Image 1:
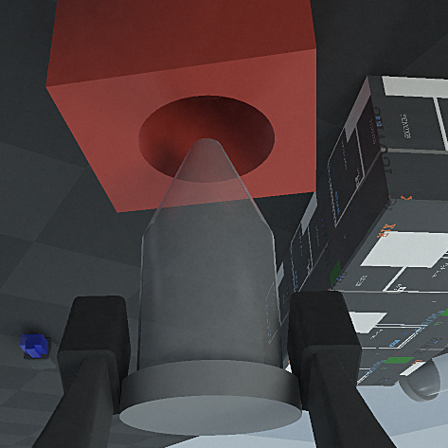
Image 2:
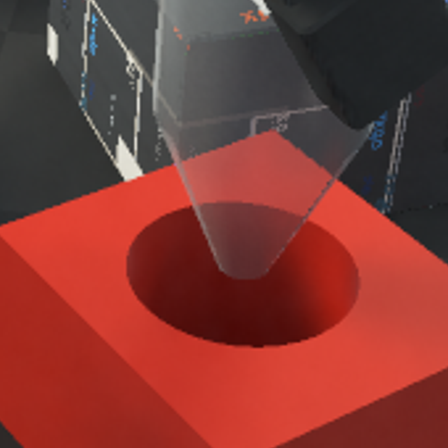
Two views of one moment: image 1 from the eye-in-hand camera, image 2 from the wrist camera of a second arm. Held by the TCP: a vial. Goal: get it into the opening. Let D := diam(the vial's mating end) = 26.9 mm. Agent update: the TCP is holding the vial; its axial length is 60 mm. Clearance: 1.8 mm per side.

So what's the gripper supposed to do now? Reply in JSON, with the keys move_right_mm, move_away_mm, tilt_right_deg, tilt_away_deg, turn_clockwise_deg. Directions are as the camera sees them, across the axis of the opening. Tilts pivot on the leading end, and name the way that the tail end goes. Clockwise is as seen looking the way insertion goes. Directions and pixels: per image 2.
{"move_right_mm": 0.0, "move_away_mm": 0.0, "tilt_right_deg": 0, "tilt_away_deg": 0, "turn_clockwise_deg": 0}
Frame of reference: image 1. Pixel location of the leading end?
(206, 147)
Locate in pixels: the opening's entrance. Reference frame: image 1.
(206, 143)
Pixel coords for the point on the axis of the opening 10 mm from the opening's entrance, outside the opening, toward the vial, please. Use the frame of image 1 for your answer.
(207, 180)
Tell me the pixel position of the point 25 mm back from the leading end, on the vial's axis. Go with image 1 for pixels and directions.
(207, 246)
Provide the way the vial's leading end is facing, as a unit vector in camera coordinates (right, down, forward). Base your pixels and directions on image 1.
[-0.01, -0.90, 0.44]
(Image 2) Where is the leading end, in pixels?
(243, 263)
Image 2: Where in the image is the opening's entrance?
(242, 270)
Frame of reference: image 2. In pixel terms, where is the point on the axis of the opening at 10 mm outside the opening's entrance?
(249, 208)
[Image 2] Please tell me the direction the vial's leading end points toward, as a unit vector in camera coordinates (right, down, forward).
[-0.04, 0.80, 0.60]
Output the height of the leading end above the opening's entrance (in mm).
1.2
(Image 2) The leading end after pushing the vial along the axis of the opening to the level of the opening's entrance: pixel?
(242, 270)
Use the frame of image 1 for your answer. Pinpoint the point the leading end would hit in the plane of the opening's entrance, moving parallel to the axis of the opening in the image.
(206, 143)
